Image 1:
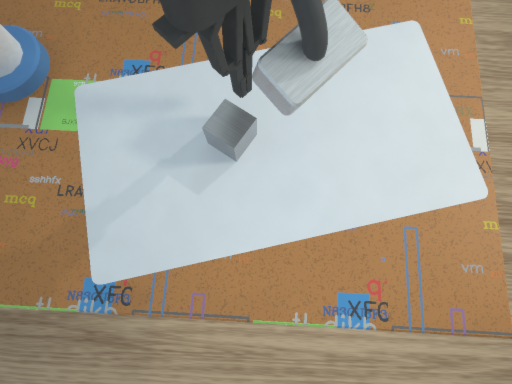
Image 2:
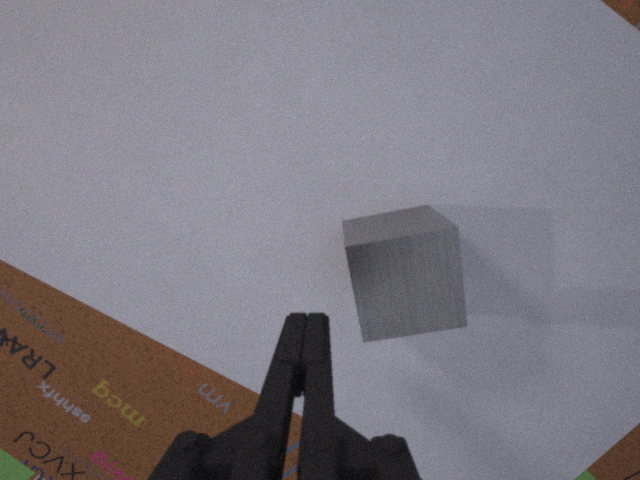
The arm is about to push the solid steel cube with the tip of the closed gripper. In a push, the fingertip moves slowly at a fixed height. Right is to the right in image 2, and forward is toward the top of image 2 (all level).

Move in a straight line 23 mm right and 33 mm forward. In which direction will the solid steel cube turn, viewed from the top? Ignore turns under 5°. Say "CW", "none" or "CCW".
CW

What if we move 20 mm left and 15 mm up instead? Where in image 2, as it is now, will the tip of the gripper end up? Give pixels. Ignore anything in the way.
[248, 352]

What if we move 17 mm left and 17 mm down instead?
[271, 307]

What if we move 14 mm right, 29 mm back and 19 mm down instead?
[340, 362]
